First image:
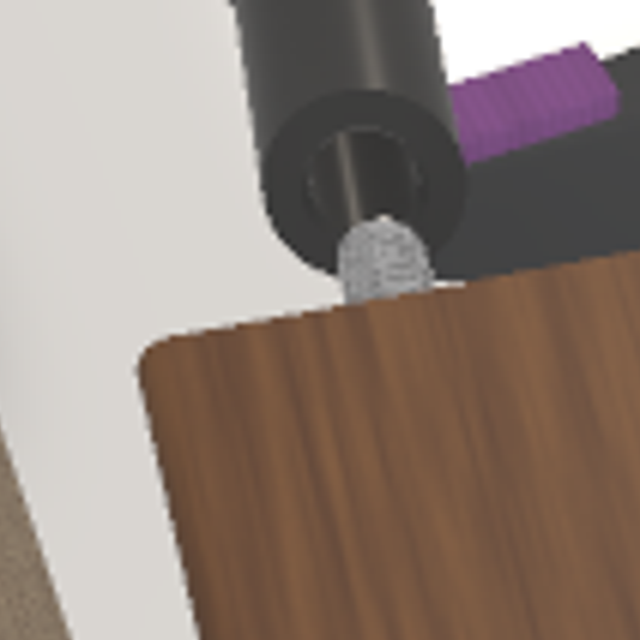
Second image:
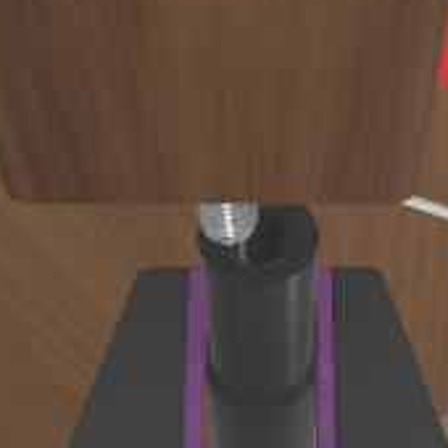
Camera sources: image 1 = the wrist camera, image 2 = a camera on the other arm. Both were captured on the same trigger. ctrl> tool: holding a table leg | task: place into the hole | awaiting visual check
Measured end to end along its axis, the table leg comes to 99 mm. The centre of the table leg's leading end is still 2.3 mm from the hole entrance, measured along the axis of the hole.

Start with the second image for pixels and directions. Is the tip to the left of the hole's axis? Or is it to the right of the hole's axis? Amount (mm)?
3.1 mm left
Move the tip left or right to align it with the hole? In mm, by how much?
3.1 mm right
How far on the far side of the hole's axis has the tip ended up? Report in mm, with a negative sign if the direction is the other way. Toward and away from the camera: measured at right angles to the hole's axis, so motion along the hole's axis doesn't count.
0.0
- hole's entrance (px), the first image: (365, 190)
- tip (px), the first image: (380, 258)
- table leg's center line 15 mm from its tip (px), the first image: (423, 429)
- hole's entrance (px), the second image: (258, 235)
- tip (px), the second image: (229, 222)
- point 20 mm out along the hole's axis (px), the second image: (255, 86)
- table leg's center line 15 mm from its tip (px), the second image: (221, 118)
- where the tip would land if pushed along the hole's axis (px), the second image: (229, 236)
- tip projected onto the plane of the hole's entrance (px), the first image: (375, 233)
